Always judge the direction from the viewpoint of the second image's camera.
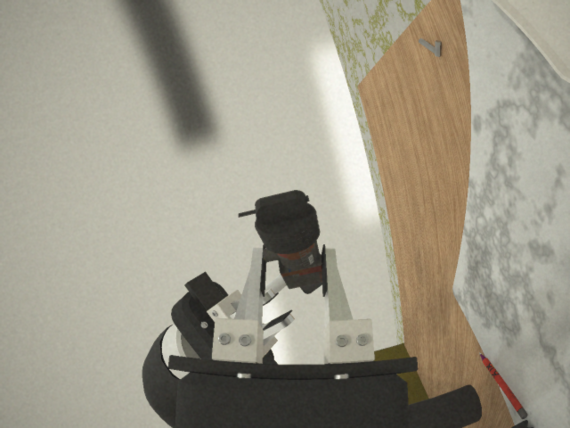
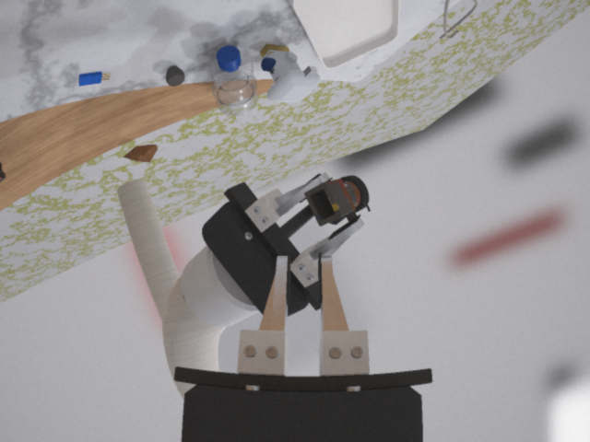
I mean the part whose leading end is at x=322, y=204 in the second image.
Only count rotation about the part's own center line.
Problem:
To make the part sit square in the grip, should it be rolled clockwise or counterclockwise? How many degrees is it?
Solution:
Counterclockwise, 9 degrees
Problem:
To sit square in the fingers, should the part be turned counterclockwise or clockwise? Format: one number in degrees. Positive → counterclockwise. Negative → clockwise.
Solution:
9
